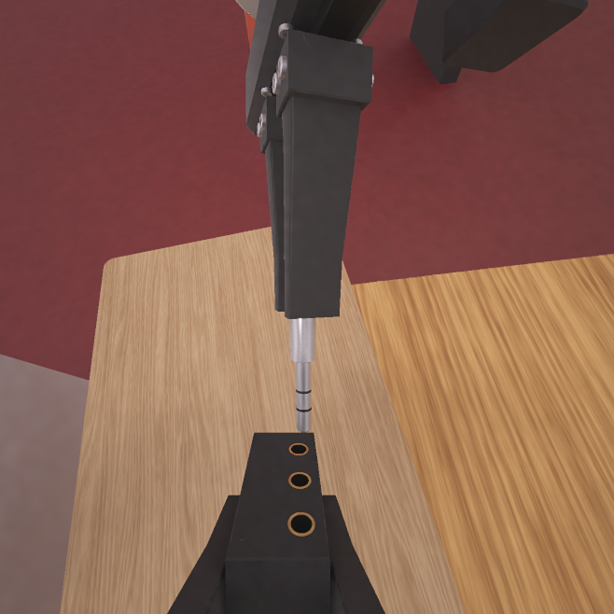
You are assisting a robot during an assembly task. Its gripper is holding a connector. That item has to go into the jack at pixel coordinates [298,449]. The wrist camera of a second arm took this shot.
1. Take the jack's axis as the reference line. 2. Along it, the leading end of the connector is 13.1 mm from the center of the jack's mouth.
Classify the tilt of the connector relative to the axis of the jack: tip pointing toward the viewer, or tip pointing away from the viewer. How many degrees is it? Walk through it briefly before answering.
If it were straight, the connector would be seen about 60° from end-on
It's seen about 61° from end-on
Its back end leans 61 - 60 = 1° away from the viewer, so its tip points toward the viewer
Answer: Toward, 1°

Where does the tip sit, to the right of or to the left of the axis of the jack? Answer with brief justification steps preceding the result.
Tip at [304, 429], jack at [298, 449]
Gap along the axis ≈ 13.1 mm
Pushed straight in, it lands at [303, 459]
Its miss has a component of 5.3 px to the right
Scale that way ≈ 2.33 px/mm
Offset = 5.3 / 2.33 = 2.3 mm
Answer: Right

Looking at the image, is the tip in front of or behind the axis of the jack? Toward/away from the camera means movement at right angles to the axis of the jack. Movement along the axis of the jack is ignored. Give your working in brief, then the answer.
Tip at [304, 429], jack at [298, 449]
Gap along the axis ≈ 13.1 mm
Pushed straight in, it lands at [303, 459]
Its miss has a component of 10.6 px toward the viewer
Scale that way ≈ 1.51 px/mm
Offset = 10.6 / 1.51 = 7.0 mm
Answer: In front

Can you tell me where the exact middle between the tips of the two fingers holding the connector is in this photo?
[304, 312]

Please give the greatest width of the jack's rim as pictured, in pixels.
15 px

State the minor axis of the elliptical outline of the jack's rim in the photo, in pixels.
10 px

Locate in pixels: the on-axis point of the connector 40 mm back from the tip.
[303, 334]

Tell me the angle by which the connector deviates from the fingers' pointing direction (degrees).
1°

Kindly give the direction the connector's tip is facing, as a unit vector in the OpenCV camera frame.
[0.01, 1.00, 0.06]

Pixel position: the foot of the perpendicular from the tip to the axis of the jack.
[298, 420]
